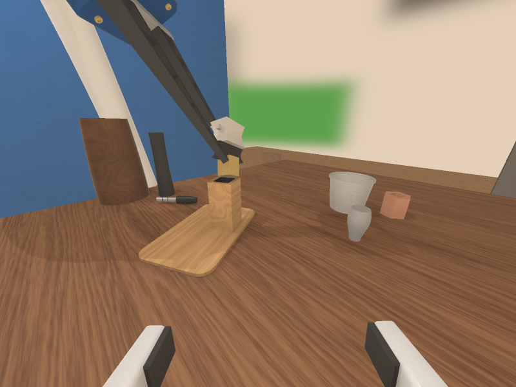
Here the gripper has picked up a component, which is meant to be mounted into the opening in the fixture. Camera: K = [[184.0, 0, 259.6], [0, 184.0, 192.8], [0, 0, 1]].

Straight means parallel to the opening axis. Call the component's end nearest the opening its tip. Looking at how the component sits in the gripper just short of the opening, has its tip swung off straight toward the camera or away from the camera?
Its tip has swung 25° toward the camera.

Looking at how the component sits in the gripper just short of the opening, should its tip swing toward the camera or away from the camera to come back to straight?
Its tip should swing 25° away from the camera.

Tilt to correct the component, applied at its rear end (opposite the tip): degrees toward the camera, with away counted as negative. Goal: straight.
25°

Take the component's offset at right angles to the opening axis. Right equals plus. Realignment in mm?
-4.4 mm

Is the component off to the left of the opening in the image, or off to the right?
It's off to the right.

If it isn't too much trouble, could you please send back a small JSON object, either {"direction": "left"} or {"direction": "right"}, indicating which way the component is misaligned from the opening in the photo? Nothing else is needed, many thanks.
{"direction": "right"}

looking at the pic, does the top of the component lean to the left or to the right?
right
